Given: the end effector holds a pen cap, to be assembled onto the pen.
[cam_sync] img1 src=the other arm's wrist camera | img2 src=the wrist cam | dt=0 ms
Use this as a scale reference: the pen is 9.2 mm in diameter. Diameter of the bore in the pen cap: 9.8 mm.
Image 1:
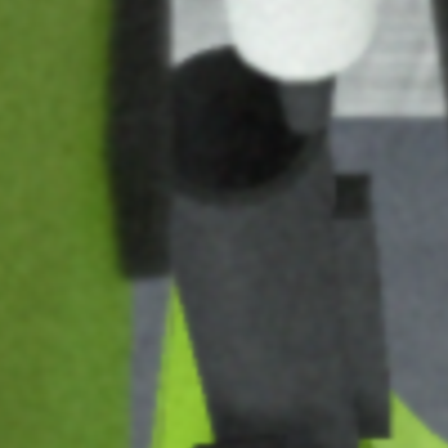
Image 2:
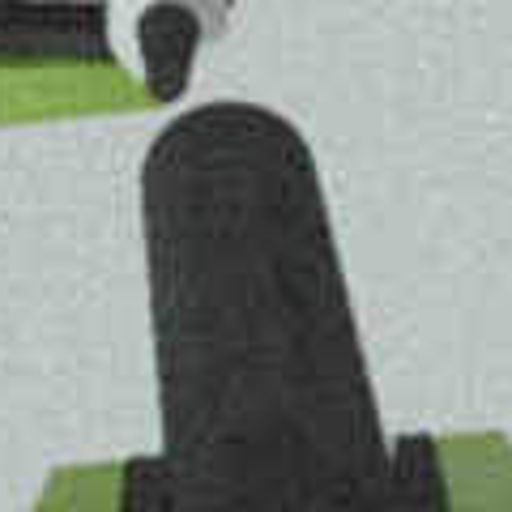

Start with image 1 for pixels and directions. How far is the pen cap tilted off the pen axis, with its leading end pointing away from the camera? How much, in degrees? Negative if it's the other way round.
-3
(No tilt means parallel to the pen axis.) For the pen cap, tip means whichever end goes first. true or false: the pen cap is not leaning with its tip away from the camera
true
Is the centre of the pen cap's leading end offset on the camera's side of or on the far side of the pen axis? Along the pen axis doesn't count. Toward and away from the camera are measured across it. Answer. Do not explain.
Far side
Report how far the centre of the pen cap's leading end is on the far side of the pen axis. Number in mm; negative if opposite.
3.8
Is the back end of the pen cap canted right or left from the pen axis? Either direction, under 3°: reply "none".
none
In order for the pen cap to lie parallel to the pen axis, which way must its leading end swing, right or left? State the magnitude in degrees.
2° right
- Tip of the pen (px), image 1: [309, 113]
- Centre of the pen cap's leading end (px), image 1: [233, 121]
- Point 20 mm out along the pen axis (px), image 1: [320, 280]
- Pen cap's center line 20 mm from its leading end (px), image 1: [259, 266]
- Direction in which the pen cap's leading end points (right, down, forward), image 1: [-0.02, -0.60, -0.80]
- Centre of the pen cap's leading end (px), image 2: [228, 182]
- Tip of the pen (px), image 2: [166, 85]
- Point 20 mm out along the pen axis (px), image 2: [164, 216]
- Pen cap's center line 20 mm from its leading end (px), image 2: [251, 316]
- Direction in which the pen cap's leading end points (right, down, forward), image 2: [-0.14, -0.54, 0.83]
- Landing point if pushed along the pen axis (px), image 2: [227, 146]
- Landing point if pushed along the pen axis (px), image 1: [227, 69]
